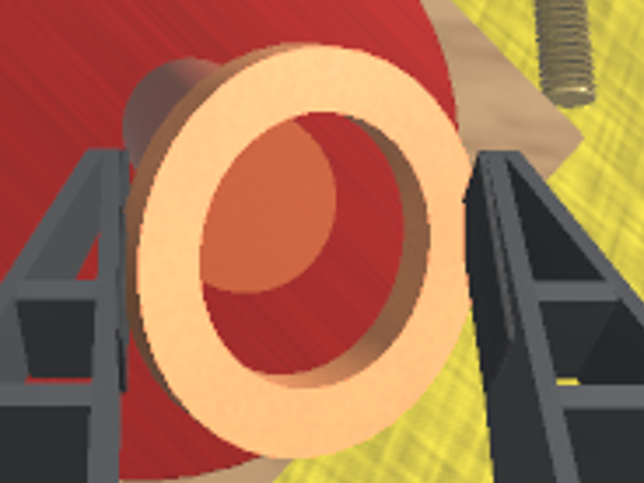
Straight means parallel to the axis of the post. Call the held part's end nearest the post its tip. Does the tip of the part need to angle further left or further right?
Further right
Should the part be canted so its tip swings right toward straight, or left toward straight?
Right
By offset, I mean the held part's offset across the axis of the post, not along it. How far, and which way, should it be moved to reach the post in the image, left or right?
1 mm left
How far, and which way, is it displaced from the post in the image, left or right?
1 mm right
